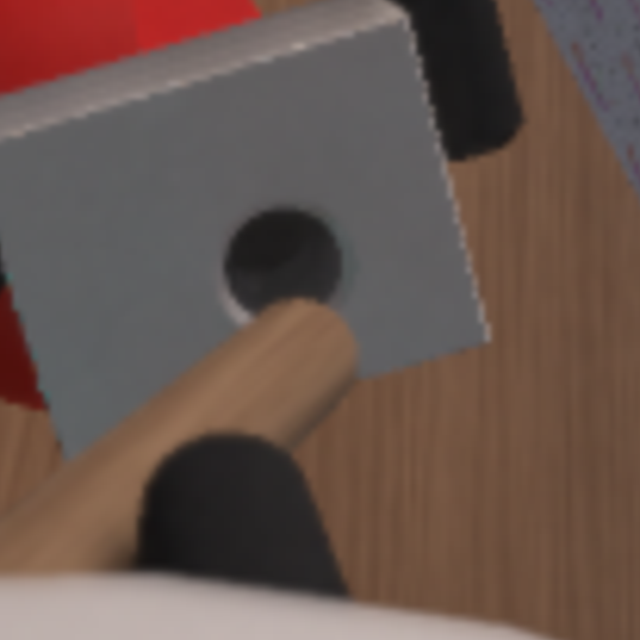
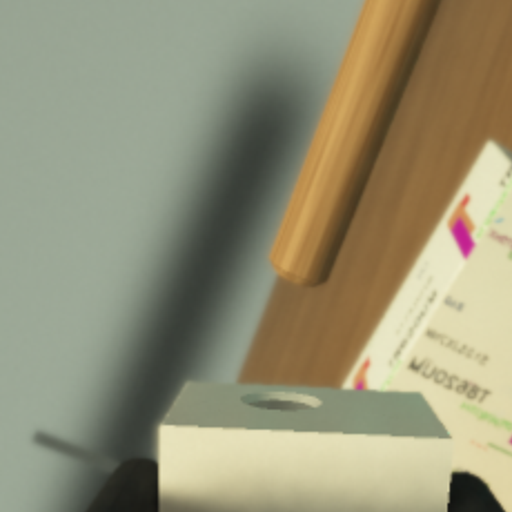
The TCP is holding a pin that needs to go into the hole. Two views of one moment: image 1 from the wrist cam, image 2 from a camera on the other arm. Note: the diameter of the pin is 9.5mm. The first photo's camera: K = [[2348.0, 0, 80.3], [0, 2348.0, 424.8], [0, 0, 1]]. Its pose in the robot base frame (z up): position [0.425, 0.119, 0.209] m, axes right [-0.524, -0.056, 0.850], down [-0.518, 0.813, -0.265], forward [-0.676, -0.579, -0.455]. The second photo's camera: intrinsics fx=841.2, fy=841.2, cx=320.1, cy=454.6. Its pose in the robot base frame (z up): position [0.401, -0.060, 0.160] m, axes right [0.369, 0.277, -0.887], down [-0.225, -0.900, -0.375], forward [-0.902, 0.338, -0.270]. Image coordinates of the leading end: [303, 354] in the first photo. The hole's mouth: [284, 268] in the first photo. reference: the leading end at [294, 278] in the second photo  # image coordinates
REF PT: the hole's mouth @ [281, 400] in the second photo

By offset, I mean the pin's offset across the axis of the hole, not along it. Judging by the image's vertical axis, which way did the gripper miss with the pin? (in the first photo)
Down

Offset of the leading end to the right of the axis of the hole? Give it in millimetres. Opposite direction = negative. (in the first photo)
-0.4

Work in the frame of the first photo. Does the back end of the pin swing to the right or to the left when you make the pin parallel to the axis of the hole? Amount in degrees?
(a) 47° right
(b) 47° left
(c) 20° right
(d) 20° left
c

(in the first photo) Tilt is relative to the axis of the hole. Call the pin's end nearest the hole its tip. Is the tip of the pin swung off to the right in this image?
Yes.

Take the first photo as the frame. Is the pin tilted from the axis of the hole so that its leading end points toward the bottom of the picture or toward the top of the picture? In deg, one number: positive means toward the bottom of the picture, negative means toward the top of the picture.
2

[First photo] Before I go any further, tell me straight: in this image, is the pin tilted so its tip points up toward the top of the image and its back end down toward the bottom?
No
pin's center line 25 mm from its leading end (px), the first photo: [222, 428]
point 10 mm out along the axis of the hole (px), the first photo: [298, 295]
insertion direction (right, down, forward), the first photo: [-0.03, -0.28, 0.96]
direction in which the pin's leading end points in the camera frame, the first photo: [0.32, -0.24, 0.92]
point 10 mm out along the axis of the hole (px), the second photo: [283, 335]
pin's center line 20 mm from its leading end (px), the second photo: [346, 146]
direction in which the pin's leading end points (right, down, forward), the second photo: [-0.37, 0.85, 0.37]
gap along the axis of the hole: 18.3 mm
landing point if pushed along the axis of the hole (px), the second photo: [289, 397]
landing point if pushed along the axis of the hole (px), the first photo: [278, 301]
